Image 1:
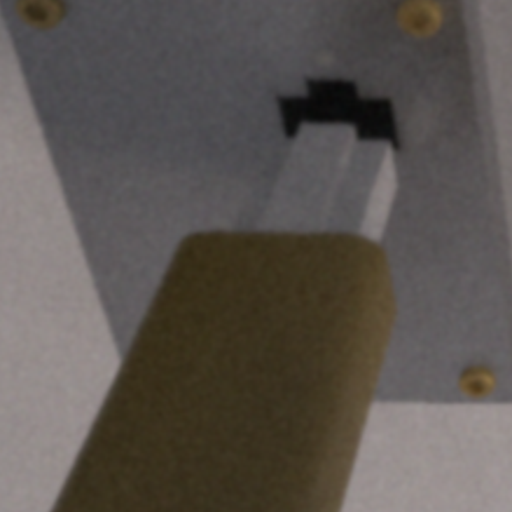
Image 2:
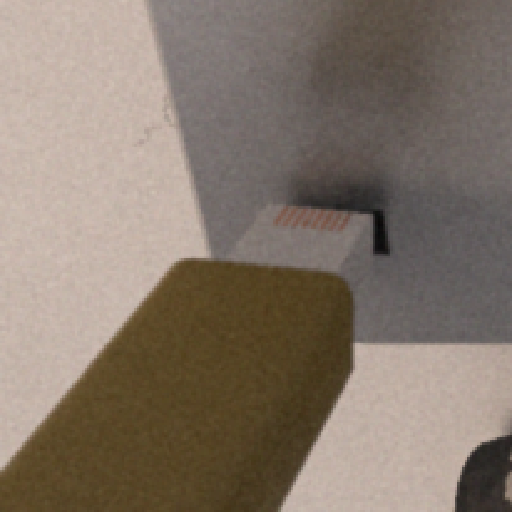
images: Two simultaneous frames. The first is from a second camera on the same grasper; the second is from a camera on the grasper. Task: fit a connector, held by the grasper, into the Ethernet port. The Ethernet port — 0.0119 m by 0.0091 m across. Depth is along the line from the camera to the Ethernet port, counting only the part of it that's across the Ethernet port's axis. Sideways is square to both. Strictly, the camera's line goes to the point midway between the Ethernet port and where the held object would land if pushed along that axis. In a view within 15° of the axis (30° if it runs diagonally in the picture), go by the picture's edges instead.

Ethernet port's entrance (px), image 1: [339, 123]
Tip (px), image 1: [336, 160]
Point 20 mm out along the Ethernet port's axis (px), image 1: [261, 253]
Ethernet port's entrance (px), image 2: [335, 232]
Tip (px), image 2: [321, 233]
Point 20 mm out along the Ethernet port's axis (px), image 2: [275, 370]
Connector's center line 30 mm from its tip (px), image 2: [192, 426]
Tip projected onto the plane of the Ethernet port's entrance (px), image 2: [329, 215]
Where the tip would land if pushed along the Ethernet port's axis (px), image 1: [346, 143]
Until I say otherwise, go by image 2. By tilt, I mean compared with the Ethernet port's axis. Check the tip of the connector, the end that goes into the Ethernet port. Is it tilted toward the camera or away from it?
Away from it
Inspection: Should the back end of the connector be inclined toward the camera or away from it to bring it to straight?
The back end should be inclined 7° away from the camera.
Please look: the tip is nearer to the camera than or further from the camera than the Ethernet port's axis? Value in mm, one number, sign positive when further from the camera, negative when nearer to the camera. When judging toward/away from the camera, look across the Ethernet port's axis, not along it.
-2.3
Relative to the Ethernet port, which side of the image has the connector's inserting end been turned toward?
Right
